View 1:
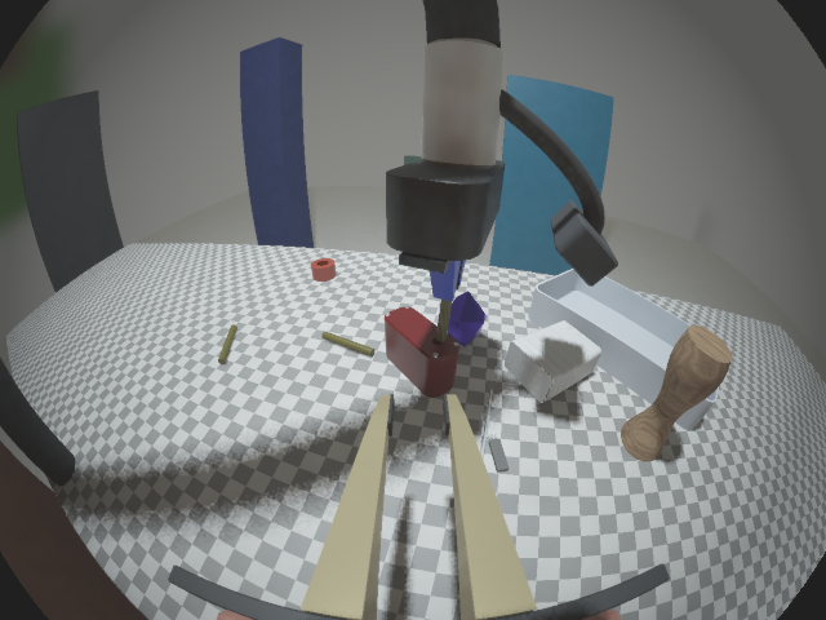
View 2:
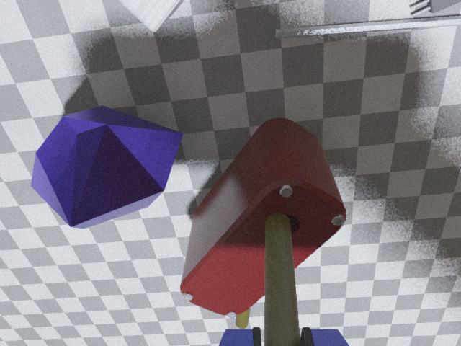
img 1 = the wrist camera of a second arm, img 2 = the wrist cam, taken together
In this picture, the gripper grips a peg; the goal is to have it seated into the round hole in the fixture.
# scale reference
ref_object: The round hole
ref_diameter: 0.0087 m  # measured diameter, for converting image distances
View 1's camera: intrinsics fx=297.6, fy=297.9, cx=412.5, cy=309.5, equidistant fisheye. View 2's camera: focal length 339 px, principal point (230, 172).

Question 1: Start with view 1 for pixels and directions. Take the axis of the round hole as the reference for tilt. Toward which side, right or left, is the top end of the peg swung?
right

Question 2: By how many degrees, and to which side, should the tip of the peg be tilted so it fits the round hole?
2° to the right

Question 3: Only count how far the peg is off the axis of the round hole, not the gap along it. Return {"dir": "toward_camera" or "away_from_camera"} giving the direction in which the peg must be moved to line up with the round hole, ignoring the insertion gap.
{"dir": "toward_camera"}

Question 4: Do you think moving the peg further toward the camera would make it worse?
No

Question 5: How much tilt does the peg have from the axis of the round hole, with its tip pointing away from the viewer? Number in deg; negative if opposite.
-3
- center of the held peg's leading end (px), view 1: (440, 339)
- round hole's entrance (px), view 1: (437, 341)
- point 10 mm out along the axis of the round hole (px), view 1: (438, 331)
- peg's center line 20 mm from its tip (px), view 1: (444, 318)
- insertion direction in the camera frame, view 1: [-0.02, 0.83, 0.55]
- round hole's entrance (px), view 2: (287, 224)
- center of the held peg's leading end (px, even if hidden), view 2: (277, 221)
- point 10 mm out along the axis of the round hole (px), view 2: (290, 247)
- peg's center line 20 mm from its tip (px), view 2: (279, 267)
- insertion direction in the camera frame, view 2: [0.04, -0.57, 0.82]
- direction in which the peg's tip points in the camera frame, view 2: [0.09, -0.54, 0.84]
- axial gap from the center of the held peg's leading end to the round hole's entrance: 0.4 mm
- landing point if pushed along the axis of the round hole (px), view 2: (277, 220)
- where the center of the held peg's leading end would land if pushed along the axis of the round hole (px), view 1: (440, 339)
